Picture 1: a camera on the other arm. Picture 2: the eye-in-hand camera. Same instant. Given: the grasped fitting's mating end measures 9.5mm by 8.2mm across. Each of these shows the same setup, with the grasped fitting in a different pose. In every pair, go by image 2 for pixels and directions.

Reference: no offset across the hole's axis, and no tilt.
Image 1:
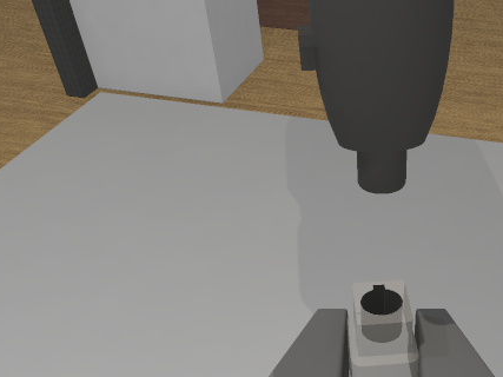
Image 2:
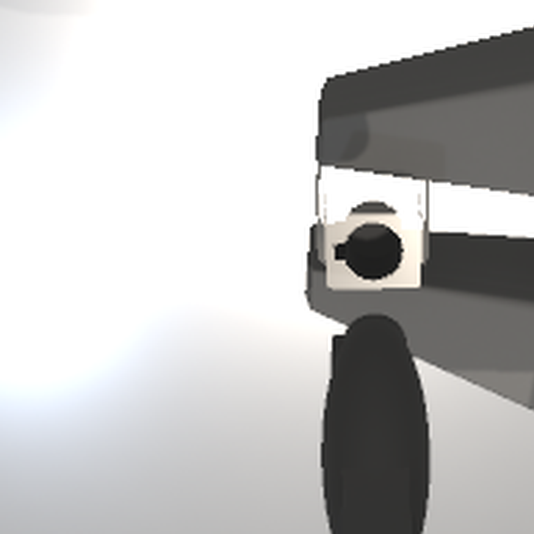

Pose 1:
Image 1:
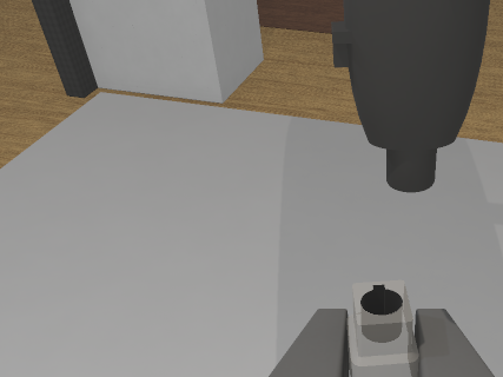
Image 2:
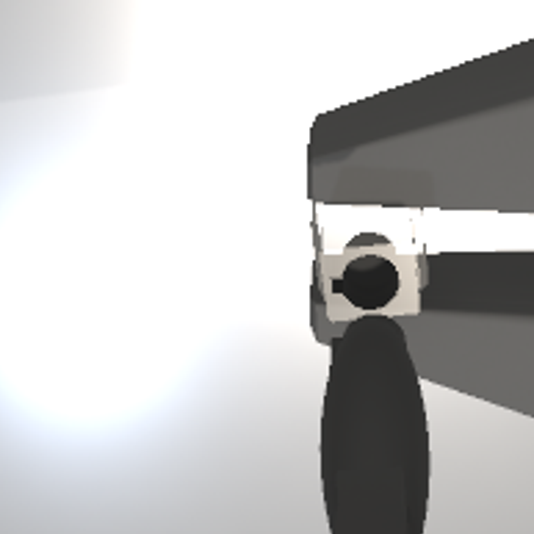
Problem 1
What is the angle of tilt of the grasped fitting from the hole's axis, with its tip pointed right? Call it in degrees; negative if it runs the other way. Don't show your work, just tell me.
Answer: 0.0
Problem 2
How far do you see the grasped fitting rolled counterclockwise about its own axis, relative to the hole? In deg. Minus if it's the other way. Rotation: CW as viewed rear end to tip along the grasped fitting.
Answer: -1.3
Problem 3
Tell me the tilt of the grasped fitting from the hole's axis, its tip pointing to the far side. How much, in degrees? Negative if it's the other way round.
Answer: 0.0
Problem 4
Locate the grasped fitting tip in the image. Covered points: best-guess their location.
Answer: (373, 341)

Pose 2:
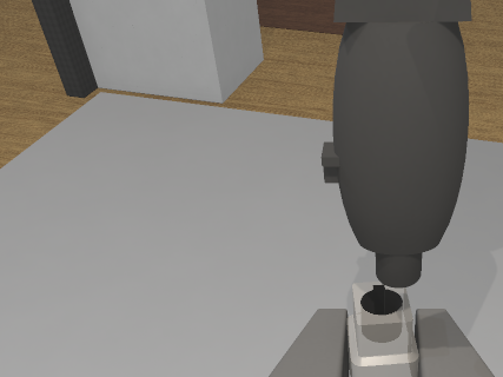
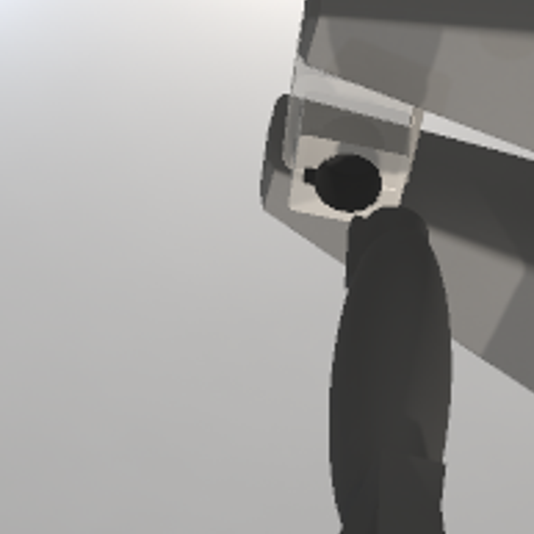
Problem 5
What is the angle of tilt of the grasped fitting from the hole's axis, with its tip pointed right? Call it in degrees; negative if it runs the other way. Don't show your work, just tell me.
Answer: -1.0
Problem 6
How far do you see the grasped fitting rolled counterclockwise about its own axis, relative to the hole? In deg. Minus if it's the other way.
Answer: -6.8
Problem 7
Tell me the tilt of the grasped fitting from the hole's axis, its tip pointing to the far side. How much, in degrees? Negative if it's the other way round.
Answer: -0.8
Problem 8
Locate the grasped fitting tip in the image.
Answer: (394, 233)
